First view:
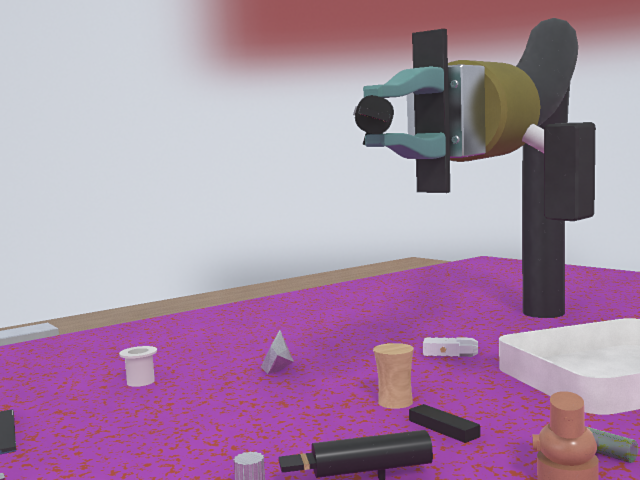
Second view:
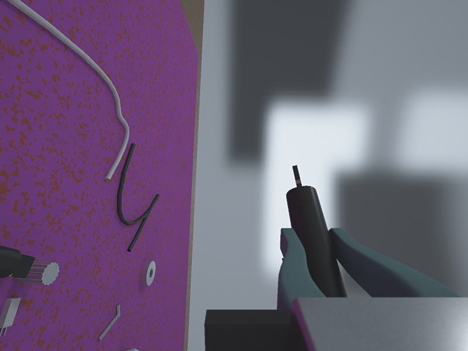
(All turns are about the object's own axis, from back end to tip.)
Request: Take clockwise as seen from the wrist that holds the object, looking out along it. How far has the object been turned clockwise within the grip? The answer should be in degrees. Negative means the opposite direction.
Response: -19.0
